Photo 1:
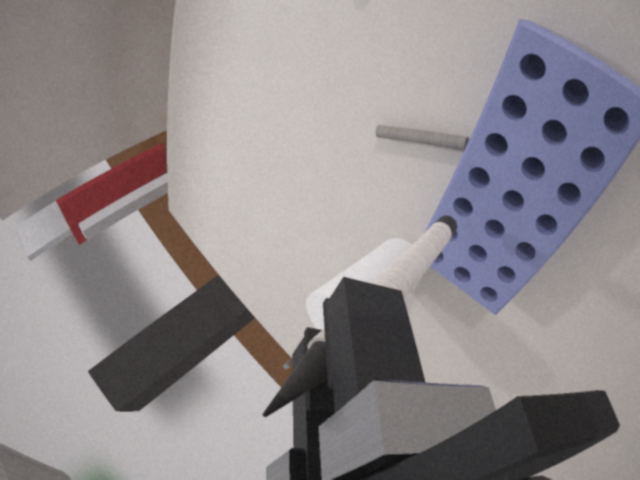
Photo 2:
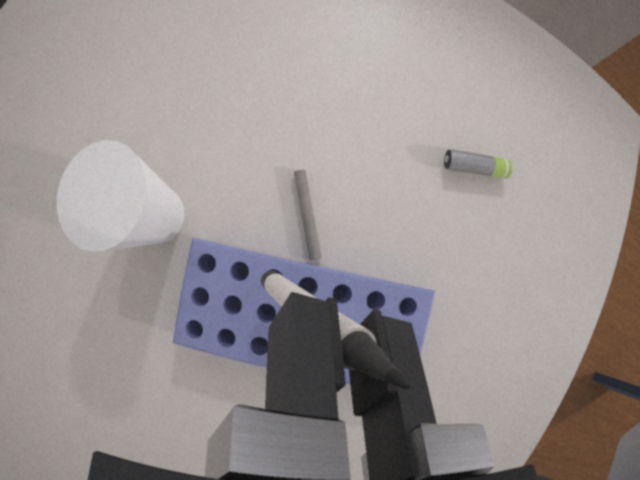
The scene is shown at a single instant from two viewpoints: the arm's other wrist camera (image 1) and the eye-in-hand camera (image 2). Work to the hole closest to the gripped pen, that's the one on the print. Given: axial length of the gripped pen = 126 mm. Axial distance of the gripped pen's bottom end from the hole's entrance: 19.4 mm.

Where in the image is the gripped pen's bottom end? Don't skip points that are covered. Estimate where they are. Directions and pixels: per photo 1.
[447, 225]

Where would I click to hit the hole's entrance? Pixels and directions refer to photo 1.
[462, 207]

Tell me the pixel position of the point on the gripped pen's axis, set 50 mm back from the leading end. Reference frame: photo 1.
[411, 266]

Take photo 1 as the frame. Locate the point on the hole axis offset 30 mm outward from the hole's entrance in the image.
[438, 236]

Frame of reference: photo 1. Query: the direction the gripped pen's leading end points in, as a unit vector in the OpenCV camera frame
[0.56, -0.32, 0.77]

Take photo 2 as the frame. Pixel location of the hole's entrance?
[273, 279]

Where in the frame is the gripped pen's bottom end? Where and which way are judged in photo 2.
[270, 280]

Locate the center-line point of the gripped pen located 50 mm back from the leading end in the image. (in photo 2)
[295, 300]

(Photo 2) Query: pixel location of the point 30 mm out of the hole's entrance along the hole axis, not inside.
[268, 282]

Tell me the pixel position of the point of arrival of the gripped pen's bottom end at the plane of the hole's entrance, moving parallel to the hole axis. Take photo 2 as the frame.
[273, 278]

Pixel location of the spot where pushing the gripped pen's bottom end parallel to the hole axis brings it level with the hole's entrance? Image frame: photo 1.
[462, 206]

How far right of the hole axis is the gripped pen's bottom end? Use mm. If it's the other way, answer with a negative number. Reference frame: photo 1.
-0.3

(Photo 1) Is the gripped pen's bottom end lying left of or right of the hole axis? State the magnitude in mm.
Left, 0.3 mm

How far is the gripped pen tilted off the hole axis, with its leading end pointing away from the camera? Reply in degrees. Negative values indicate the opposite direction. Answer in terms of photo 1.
17

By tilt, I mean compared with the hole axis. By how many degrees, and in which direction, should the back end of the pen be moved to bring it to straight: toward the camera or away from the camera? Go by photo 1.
17°, away from the camera
